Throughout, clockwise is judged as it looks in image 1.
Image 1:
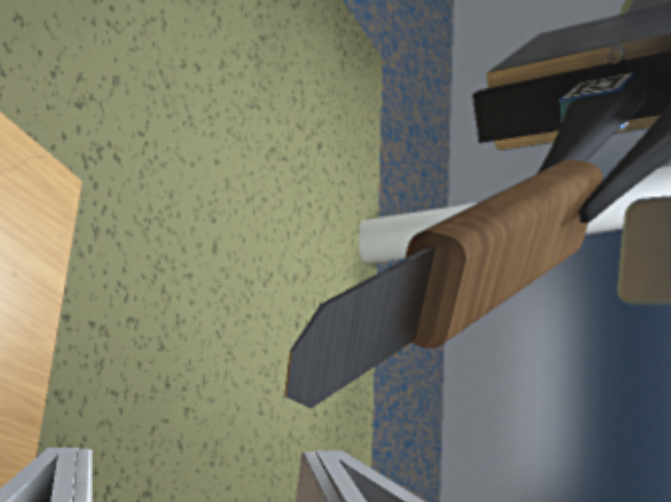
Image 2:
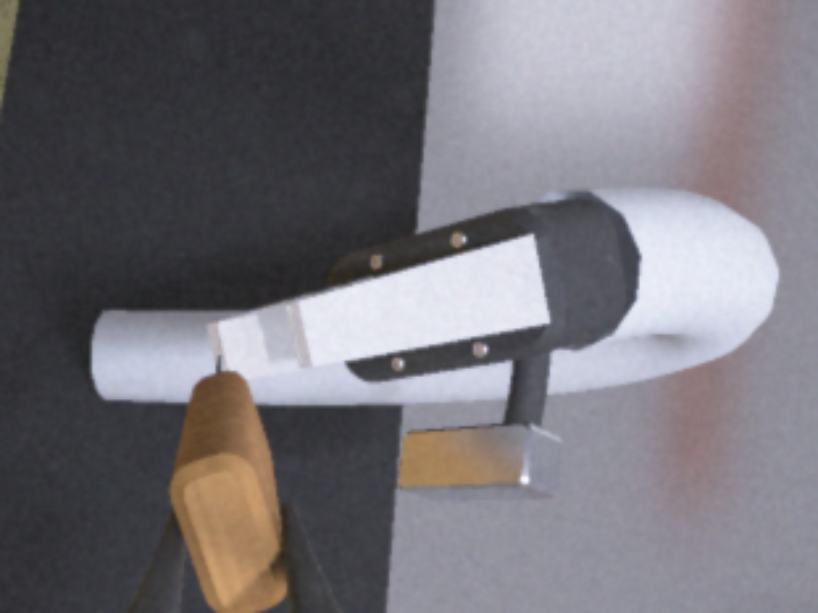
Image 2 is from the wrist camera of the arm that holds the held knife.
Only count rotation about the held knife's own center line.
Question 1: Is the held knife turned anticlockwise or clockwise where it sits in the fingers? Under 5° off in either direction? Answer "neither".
clockwise
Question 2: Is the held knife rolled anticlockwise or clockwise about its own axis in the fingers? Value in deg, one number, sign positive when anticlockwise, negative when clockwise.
-18
